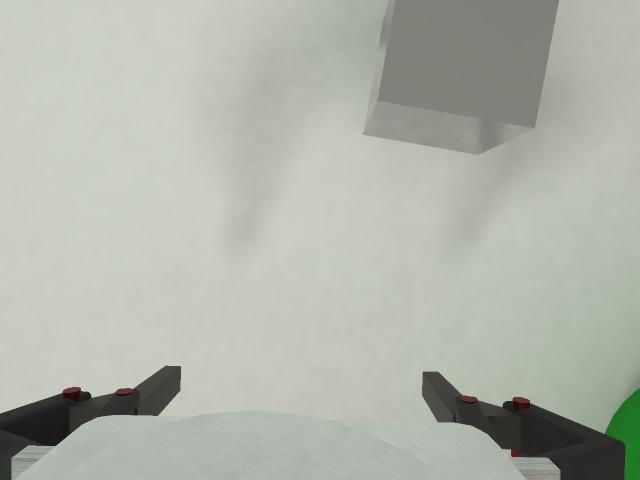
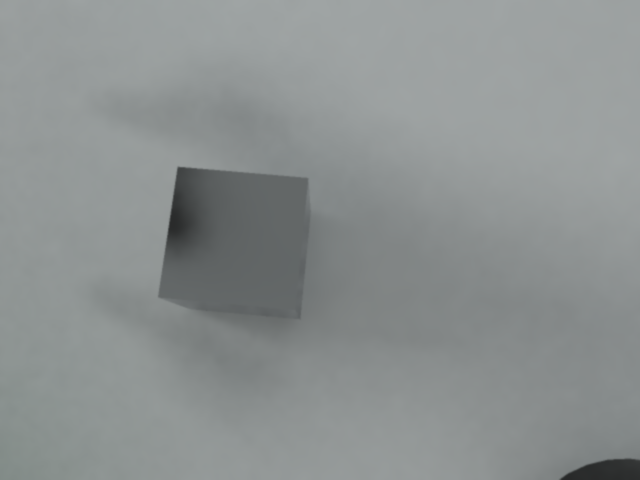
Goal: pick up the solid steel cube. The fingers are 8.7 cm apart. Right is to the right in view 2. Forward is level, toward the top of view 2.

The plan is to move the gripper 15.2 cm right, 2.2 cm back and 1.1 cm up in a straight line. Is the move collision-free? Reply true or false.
false
